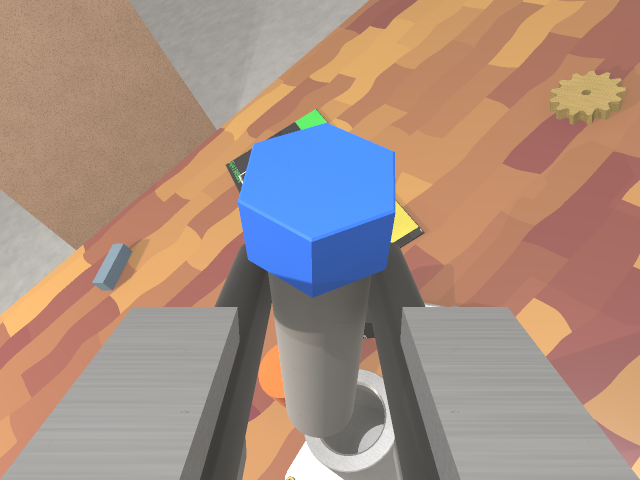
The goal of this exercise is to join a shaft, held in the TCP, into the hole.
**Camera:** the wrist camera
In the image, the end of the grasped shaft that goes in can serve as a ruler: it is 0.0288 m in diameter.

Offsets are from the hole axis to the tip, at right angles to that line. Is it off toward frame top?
Yes
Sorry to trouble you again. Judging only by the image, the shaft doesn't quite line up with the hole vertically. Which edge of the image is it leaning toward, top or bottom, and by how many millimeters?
Top, 3 mm
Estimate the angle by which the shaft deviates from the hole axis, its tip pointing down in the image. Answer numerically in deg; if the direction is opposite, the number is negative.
1
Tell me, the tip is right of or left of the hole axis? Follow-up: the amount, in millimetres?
10 mm left
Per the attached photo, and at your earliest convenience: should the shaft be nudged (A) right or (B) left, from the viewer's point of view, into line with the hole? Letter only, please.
A
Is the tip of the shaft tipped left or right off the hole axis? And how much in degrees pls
21° left
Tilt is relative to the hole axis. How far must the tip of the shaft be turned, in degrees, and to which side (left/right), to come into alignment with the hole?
21 degrees, right
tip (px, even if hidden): (320, 405)
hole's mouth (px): (350, 417)
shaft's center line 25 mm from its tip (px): (320, 380)
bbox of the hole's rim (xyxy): [318, 383, 383, 453]
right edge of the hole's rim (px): (384, 412)
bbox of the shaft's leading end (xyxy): [291, 377, 348, 434]
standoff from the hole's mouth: 11 mm
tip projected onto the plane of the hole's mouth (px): (329, 413)
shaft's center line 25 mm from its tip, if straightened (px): (297, 382)
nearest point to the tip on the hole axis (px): (342, 408)
